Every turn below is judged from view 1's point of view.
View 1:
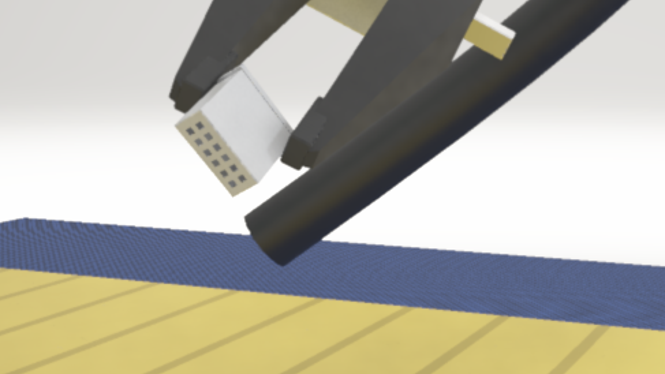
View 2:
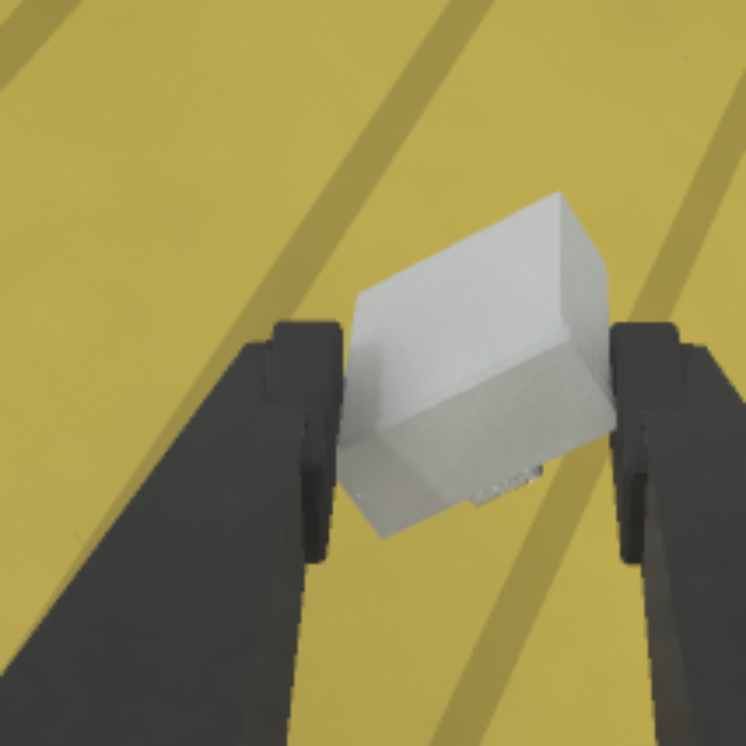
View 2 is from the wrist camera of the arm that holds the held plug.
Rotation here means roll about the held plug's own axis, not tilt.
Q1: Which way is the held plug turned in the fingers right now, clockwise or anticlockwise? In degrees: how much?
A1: Clockwise, 31°

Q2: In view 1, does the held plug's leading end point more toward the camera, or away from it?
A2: Toward

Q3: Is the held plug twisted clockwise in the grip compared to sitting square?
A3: Yes

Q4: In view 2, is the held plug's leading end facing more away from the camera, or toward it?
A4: Away
